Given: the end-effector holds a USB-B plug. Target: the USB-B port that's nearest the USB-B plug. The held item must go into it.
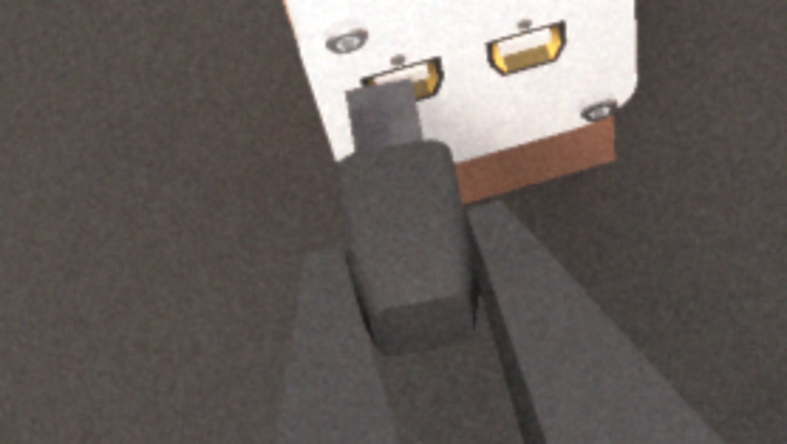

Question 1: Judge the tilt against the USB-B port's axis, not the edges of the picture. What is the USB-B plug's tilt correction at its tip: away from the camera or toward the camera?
The tip needs 18° toward the camera.
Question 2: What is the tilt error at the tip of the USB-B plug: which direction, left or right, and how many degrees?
Right, 4°
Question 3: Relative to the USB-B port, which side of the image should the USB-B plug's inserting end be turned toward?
Left
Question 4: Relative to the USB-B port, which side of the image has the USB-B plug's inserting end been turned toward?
Right
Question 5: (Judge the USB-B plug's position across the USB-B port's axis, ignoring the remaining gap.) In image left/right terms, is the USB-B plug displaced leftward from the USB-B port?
Yes
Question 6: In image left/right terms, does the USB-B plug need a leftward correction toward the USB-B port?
No
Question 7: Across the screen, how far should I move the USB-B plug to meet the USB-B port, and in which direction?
3 mm to the right
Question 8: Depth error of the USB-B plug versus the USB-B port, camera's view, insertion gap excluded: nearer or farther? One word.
nearer
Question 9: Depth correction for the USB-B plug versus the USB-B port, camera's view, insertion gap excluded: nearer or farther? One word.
farther
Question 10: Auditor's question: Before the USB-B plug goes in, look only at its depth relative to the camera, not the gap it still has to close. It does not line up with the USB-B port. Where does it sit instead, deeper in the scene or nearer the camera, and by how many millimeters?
Nearer the camera, 4 mm
